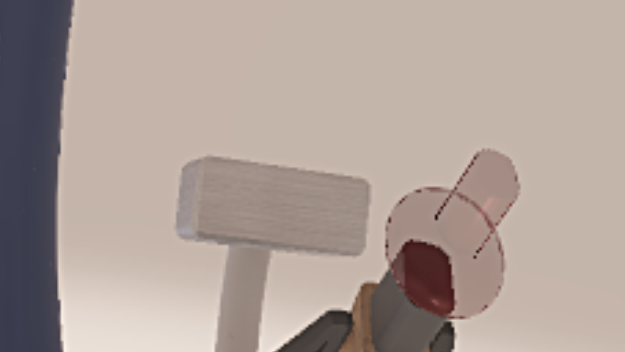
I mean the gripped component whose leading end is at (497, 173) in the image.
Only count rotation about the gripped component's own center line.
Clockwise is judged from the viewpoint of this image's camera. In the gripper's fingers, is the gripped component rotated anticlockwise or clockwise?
Clockwise
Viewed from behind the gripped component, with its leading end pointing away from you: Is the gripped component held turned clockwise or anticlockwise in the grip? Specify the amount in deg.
Anticlockwise, 8 degrees
